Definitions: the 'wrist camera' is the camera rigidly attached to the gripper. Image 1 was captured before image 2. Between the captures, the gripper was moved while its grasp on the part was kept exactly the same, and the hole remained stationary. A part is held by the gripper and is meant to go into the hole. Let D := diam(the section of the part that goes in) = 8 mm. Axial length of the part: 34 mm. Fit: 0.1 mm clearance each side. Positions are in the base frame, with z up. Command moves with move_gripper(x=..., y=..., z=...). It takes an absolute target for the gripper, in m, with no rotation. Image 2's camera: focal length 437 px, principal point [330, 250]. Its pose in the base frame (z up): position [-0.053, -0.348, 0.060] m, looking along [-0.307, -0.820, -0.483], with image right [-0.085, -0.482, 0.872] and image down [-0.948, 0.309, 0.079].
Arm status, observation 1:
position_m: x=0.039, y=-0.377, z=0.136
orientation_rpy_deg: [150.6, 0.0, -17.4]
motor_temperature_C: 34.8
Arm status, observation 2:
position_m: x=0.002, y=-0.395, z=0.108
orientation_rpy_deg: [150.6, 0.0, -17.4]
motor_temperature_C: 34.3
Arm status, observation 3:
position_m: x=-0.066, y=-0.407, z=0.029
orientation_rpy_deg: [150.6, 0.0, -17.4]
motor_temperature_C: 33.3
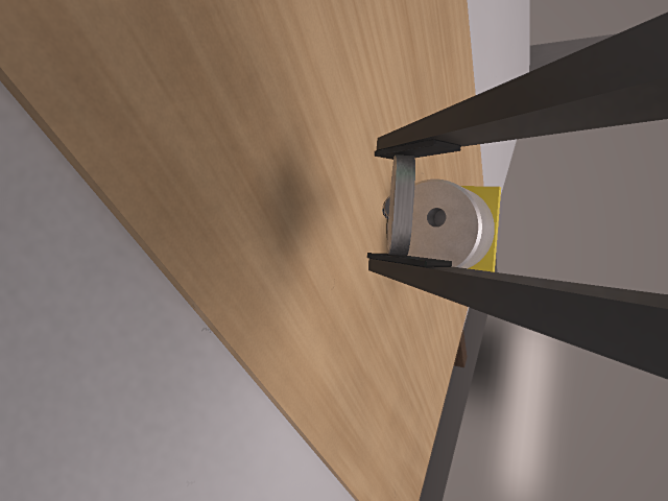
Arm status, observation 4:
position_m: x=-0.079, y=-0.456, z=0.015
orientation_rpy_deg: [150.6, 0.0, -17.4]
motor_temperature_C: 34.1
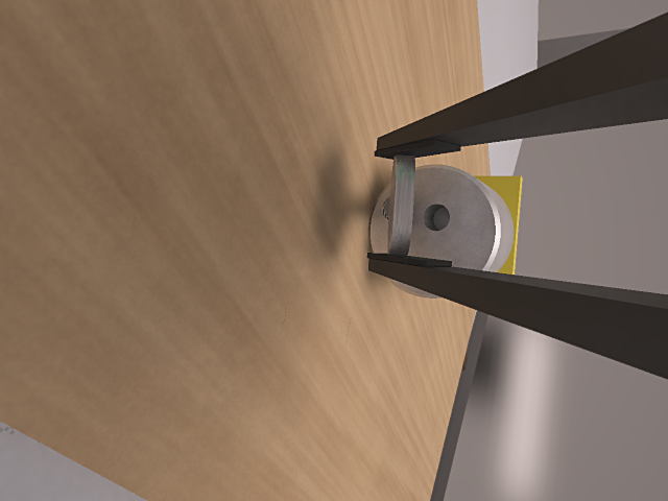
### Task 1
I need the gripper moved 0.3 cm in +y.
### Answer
move_gripper(x=-0.079, y=-0.453, z=0.015)
